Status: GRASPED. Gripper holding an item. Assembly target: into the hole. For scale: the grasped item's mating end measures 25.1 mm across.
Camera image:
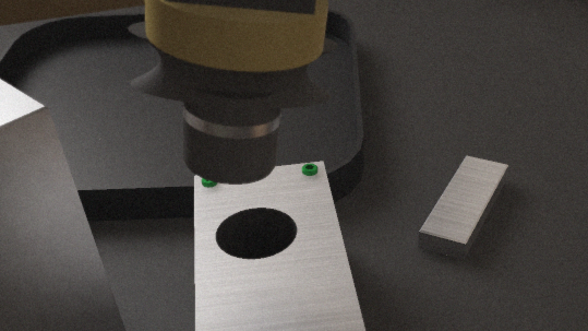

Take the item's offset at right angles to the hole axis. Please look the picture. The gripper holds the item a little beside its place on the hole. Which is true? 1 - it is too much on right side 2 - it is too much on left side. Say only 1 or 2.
2
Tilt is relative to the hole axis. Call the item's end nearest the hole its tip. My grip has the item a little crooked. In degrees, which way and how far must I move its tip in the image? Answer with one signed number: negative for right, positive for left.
-11°
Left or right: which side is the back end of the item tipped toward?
Right
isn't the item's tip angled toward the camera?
yes
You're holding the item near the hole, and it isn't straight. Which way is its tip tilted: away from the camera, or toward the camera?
toward
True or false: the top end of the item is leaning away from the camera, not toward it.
True
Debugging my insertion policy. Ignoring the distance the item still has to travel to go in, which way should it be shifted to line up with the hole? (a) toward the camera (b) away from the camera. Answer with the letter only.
b
